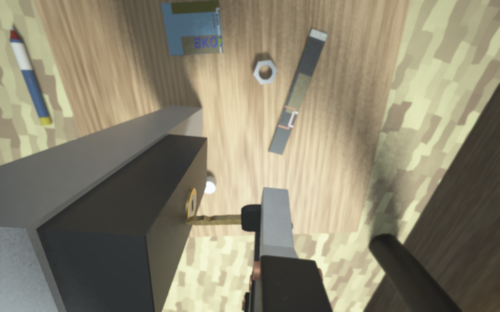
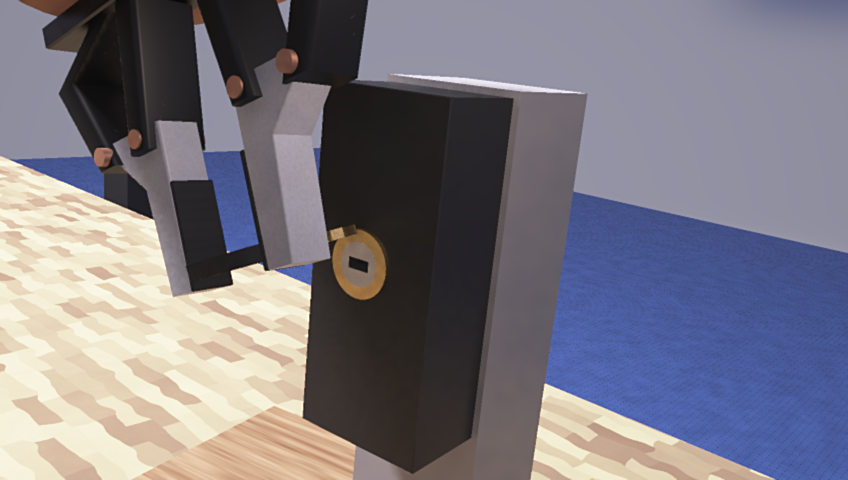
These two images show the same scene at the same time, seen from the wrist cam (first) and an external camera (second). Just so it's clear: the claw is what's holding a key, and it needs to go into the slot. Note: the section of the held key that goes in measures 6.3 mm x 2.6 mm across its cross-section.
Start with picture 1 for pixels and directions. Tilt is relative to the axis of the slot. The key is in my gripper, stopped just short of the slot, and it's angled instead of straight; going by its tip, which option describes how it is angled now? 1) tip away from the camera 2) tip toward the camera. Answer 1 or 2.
1
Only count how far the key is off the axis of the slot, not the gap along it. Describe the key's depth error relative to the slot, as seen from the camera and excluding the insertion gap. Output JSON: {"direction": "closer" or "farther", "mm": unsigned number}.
{"direction": "closer", "mm": 6}
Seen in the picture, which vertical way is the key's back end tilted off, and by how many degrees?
Up, 5°
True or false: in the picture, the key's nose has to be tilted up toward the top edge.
True
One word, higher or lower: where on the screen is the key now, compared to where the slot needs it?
lower
